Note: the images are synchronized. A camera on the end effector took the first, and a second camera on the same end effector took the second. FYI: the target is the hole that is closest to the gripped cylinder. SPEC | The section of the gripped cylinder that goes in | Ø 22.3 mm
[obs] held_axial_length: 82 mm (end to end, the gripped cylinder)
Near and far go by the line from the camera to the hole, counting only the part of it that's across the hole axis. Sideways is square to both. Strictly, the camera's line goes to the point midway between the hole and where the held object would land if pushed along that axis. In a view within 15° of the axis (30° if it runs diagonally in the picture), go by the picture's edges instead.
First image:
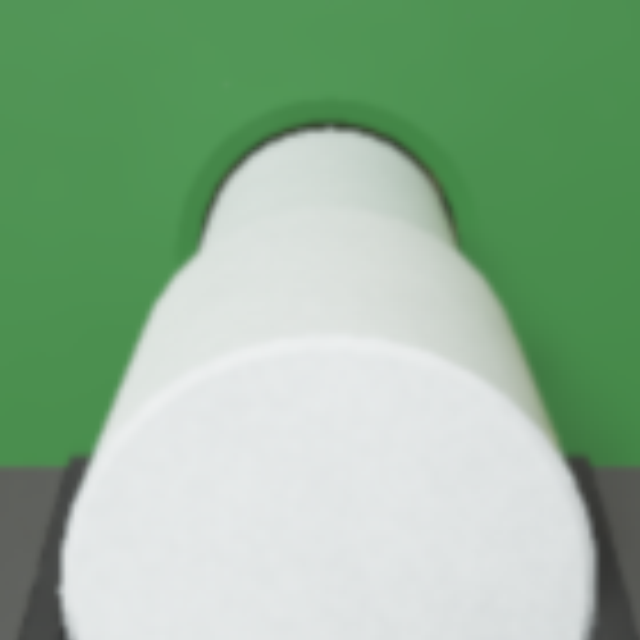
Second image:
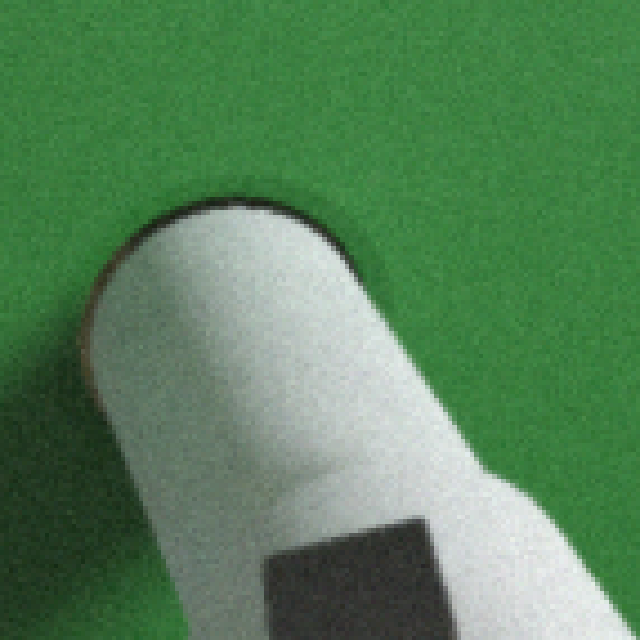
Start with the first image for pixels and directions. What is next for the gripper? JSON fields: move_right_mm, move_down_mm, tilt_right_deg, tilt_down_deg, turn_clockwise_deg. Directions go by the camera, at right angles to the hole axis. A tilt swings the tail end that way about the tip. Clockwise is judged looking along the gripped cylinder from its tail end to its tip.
{"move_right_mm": 0.0, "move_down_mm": 0.0, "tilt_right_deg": 0, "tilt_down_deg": 0, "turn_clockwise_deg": 0}
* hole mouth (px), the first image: (329, 255)
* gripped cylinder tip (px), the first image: (329, 255)
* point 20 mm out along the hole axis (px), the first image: (329, 305)
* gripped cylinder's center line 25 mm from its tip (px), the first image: (329, 320)
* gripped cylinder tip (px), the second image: (227, 338)
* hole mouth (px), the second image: (227, 337)
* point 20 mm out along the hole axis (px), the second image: (284, 447)
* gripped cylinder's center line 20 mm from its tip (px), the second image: (284, 448)
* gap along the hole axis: 0 mm
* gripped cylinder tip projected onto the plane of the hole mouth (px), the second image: (227, 337)
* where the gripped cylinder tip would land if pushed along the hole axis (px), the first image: (329, 255)
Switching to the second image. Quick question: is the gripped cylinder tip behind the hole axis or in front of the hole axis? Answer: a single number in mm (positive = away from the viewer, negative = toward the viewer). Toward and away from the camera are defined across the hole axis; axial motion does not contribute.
0
